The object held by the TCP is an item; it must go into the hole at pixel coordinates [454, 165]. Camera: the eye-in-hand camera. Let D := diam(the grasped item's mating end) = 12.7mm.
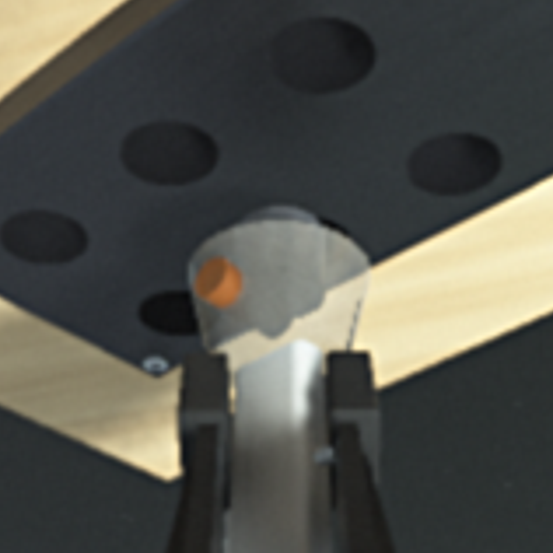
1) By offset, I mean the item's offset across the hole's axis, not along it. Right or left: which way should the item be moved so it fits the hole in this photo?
right
